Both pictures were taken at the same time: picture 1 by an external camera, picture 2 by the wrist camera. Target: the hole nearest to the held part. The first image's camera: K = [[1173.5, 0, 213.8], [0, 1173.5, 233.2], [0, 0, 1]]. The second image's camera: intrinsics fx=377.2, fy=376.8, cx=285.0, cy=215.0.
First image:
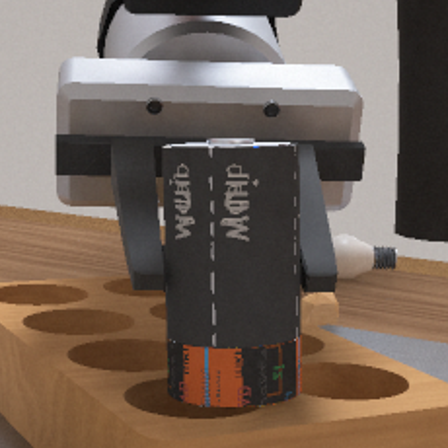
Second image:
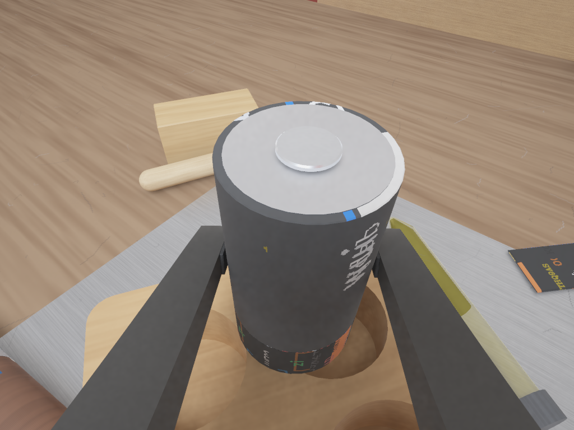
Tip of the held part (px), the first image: (234,391)
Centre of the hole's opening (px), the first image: (195,396)
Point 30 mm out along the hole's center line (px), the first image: (198,276)
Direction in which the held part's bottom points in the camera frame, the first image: [0.02, 0.99, 0.11]
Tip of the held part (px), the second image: (293,316)
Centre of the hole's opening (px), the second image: (326,318)
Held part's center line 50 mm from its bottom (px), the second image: (304,196)
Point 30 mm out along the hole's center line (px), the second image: (334,253)
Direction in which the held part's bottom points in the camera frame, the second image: [-0.03, 0.67, 0.74]
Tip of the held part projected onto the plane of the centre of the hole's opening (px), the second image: (293,318)
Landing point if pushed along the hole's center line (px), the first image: (234,396)
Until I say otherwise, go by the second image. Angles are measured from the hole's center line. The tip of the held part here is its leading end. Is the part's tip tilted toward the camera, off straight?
No.
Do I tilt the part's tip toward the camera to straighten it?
Yes.
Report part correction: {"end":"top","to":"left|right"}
{"end":"top","to":"left"}
